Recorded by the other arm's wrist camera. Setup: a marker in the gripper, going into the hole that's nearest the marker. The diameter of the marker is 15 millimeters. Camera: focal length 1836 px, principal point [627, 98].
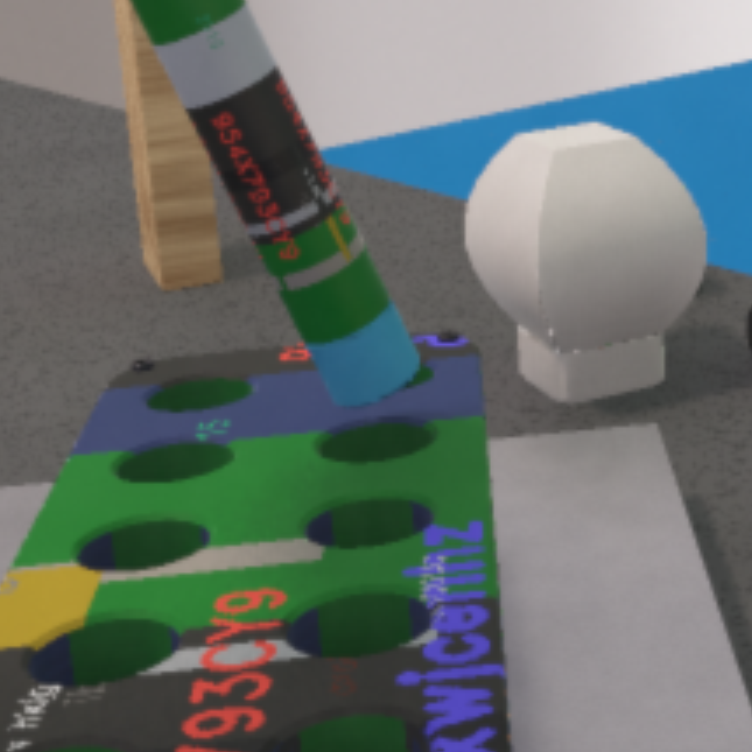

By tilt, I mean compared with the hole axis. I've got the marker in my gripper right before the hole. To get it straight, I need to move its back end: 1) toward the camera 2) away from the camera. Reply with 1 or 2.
2
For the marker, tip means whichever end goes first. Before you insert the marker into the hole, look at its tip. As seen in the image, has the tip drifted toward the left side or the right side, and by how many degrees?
The right side, 19.4 degrees
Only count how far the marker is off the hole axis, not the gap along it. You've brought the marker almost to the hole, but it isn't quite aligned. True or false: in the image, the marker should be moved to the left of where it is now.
True
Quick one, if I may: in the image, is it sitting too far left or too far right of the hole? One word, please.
right
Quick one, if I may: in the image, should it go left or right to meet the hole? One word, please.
left
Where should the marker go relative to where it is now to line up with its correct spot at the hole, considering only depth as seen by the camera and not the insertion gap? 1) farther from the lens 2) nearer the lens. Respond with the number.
2
